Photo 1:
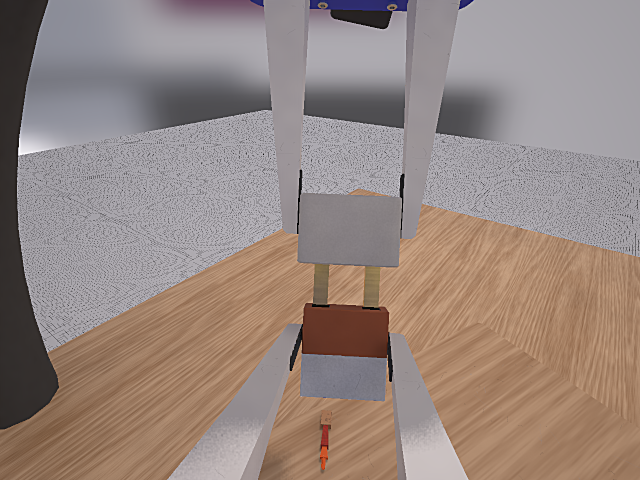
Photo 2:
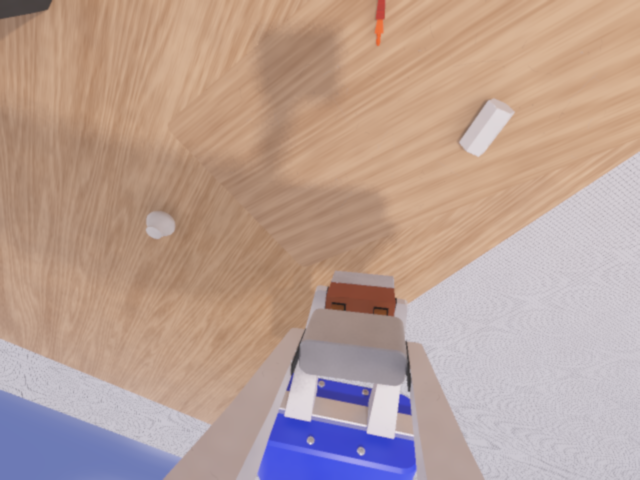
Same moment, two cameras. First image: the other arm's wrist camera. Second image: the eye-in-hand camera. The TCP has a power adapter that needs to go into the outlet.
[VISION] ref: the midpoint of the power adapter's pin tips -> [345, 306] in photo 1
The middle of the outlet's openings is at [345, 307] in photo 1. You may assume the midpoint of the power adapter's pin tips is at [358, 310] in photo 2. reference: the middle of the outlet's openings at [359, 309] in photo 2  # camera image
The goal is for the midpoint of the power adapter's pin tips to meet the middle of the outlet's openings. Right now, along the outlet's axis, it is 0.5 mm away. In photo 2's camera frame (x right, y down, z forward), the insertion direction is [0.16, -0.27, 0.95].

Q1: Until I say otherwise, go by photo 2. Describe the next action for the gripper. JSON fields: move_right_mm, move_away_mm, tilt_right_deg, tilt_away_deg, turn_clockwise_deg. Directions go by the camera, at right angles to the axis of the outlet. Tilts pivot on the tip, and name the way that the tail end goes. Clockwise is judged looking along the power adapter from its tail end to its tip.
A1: {"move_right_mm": 0.3, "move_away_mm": -0.1, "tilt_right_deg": 0, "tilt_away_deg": 0, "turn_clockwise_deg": 0}
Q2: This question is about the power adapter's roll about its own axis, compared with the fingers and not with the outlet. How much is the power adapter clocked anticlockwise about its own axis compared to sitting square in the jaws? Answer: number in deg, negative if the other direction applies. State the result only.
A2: 0
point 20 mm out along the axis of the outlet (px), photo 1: [348, 261]
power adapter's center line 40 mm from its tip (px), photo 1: [349, 214]
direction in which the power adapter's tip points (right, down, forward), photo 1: [-0.04, 1.00, 0.02]
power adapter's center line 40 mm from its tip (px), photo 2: [353, 352]
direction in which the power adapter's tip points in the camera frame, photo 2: [0.16, -0.27, 0.95]
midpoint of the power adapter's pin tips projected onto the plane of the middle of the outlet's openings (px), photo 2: [358, 309]
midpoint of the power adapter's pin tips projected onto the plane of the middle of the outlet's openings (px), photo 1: [345, 307]
